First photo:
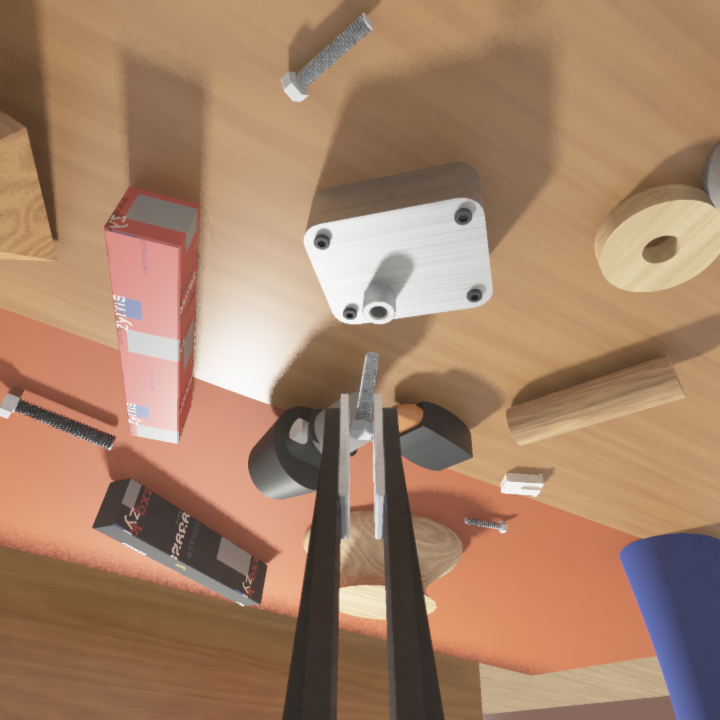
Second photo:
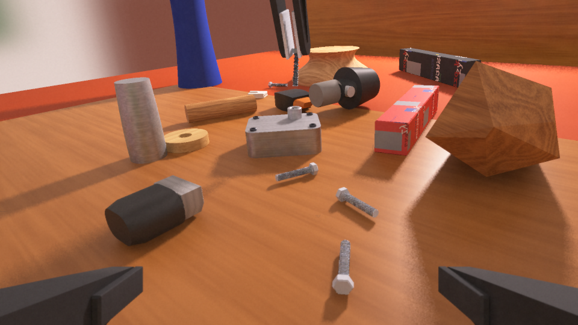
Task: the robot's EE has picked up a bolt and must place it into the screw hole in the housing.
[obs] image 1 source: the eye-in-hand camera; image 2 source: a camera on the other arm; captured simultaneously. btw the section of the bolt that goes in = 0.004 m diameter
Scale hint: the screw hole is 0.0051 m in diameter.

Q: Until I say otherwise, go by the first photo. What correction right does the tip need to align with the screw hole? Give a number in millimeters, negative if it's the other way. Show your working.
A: Tip at [372, 355], screw hole at [378, 313]
Gap along the axis ≈ 14.9 mm
Pushed straight in, it lands at [375, 318]
Its miss has a component of 3.4 px left
Scale that way ≈ 3.31 px/mm
Offset = 3.4 / 3.31 = 1.0 mm
So: 1.0
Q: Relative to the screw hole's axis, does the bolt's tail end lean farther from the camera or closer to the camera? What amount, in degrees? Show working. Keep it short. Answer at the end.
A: If it were straight, the bolt would be seen about 49° from end-on
It's seen about 56° from end-on
Its tail end leans 56 - 49 = 7° farther from the camera, so its tip points closer to the camera
So: Farther, 7°
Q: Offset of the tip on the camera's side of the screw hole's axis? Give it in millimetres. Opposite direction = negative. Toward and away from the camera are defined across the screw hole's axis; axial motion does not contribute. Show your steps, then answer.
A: The first photo: tip at [372, 355], screw hole at [378, 313]
The second photo: tip at [295, 86], screw hole at [294, 107]
Let g be the gap along the axis, d the offset away from the first photo's camera, and s the offset to the right in the first photo
s ≈ -1.0 mm
In the first photo it looks 12.3 mm out along the axis: 0.7 g + 0.71 d = 12.3
In the second photo it looks 15.0 mm out along the axis: 0.97 g + 0.24 d + 0.07 s = 15.0
Solving: g = 14.9 mm, d = 2.7 mm
So: -2.7
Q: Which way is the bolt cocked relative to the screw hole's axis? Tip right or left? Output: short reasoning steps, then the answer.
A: Tip at [372, 355]
20 mm back along its center line: [362, 417]
If it were straight, that would be at [368, 413]
The difference has a component of 5.5 px left
At about 3.8 px/mm, that's 5.5 / 3.8 = 1.4 mm
Its tail end leans asin(1.4 / 20) = 4° that way, so its tip points right
So: Right
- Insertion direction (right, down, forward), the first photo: [0.07, -0.76, 0.65]
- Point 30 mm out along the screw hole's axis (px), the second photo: [291, 64]
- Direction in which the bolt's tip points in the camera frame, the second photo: [-0.03, 0.95, 0.30]
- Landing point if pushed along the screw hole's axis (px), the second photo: [296, 106]
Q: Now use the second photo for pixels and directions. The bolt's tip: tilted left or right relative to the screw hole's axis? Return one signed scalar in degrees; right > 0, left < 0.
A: -6
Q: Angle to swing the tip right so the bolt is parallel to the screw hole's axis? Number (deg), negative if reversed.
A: 6
